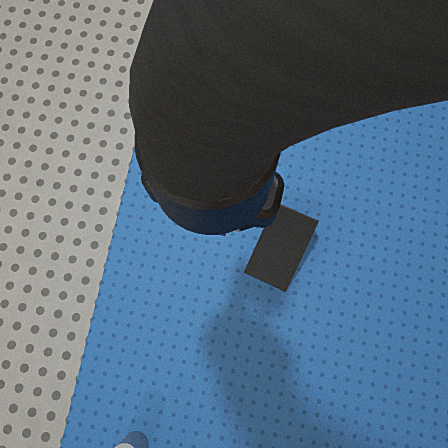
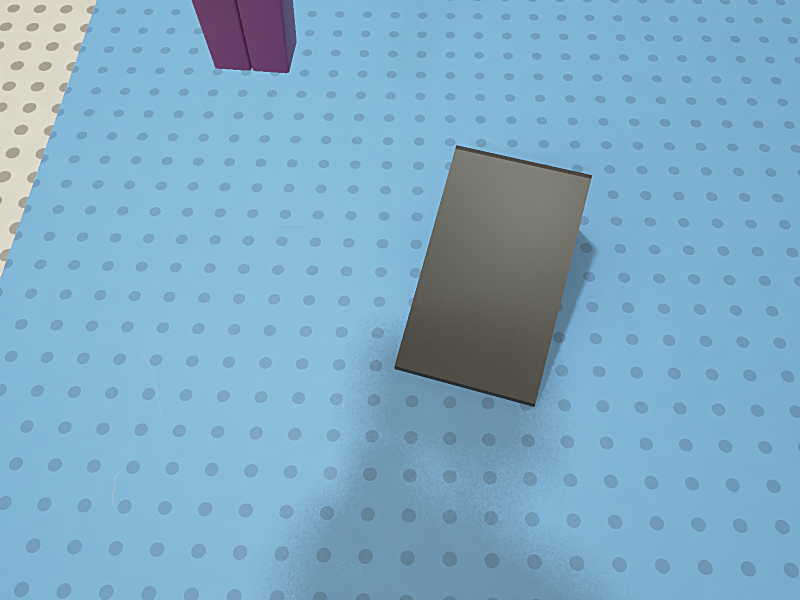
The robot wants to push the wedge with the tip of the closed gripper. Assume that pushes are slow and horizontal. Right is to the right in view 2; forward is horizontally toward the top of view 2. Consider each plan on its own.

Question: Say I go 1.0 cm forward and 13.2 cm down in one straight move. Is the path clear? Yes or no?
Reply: Yes

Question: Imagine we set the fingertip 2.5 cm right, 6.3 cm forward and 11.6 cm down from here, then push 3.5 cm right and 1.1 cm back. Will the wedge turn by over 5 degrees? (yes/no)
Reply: yes

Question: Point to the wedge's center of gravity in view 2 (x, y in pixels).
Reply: (499, 254)
